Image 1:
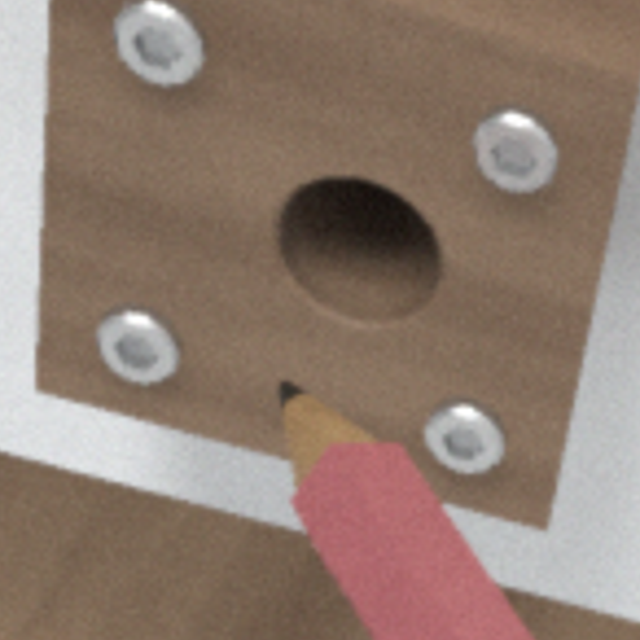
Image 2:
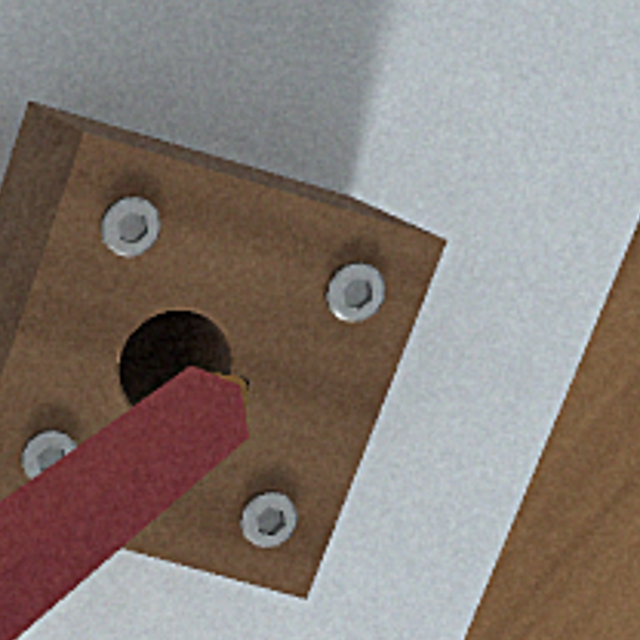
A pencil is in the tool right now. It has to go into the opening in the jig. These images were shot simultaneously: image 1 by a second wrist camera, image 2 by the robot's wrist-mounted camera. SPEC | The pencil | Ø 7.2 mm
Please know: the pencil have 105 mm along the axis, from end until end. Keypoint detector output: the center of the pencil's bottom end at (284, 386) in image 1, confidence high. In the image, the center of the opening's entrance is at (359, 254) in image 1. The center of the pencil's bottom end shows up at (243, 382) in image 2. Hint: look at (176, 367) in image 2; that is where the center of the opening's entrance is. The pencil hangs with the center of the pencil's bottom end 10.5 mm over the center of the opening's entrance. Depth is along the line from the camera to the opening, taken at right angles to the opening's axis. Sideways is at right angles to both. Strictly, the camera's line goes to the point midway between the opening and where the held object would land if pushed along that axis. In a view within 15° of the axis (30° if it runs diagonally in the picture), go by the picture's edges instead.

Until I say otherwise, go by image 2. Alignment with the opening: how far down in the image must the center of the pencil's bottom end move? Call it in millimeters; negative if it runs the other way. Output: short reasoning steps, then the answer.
Leading end at (243, 382), opening at (176, 367)
Gap along the axis ≈ 10.5 mm
Pushed straight in, it lands at (208, 352)
Its miss has a component of 14.3 px up in the image
Scale that way ≈ 13.01 px/mm
Offset = 14.3 / 13.01 = 1.1 mm
=> 1.1
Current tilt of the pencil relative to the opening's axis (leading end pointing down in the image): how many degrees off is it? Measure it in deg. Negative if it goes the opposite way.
-1
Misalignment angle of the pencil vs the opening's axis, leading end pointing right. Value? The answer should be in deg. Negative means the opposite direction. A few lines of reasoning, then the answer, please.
Leading end at (243, 382)
30 mm back along its center line: (109, 488)
If it were straight, that would be at (374, 491)
The difference has a component of 247.3 px left
At about 16.62 px/mm, that's 247.3 / 16.62 = 14.9 mm
Its back end leans asin(14.9 / 30) = 30° that way, so its leading end points right
=> 30
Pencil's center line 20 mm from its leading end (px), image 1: (425, 600)
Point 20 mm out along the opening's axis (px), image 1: (294, 483)
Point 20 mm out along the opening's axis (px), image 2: (243, 428)
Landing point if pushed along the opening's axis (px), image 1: (318, 270)
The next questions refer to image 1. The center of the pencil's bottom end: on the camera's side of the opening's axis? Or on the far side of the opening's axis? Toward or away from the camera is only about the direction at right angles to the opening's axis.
Far side
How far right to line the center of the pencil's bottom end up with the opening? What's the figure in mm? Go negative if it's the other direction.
1.8
